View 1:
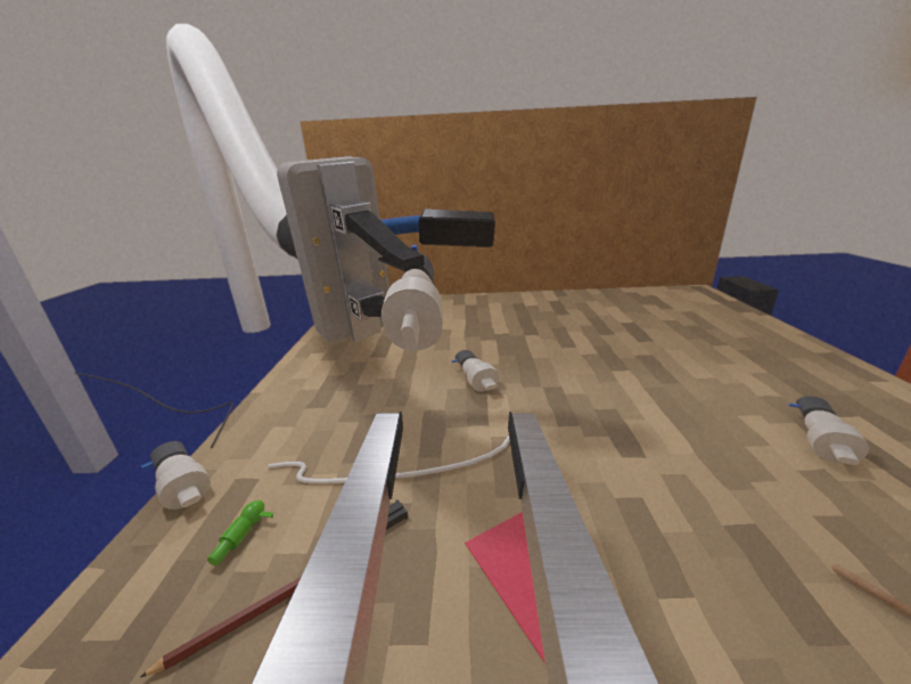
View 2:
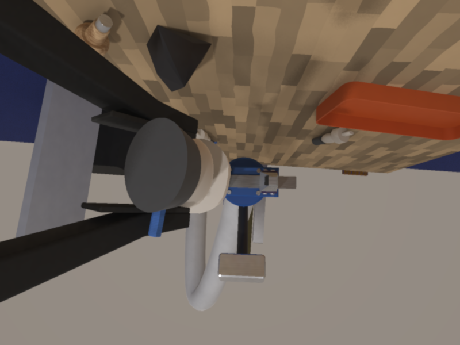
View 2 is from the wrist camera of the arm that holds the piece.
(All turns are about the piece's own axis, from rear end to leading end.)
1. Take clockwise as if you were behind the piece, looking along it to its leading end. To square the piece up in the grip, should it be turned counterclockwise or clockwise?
counterclockwise
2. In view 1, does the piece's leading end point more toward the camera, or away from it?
toward
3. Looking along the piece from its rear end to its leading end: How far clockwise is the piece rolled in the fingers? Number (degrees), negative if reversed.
6
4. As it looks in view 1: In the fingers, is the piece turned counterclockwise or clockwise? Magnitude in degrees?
counterclockwise, 6 deg
